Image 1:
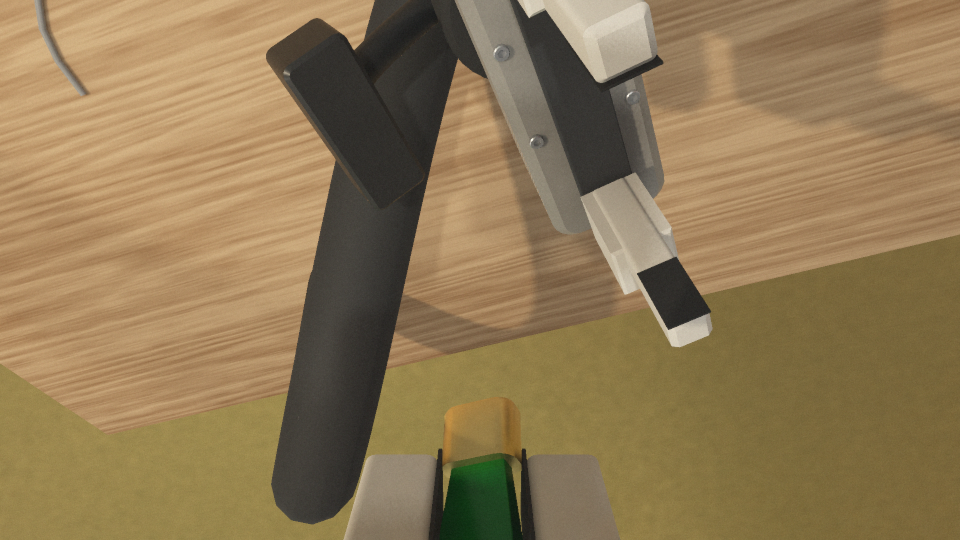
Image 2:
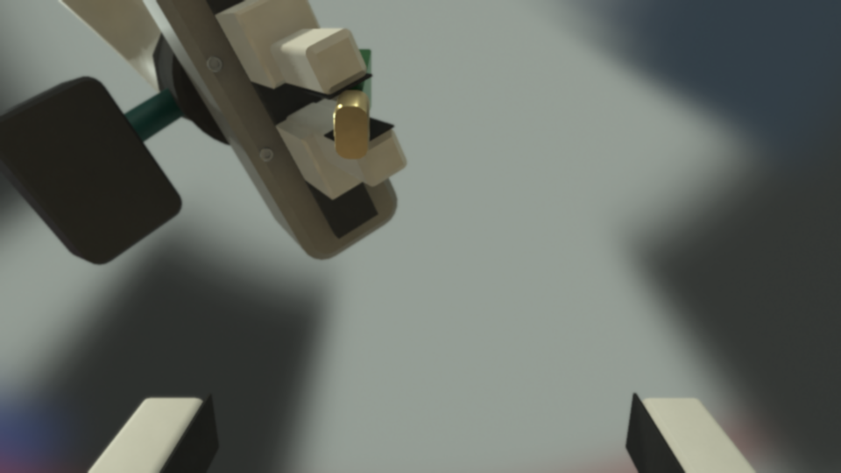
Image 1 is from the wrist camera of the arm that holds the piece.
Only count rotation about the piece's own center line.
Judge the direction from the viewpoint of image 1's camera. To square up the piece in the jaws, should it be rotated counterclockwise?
no
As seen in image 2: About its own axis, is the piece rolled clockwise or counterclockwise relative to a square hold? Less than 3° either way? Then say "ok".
clockwise
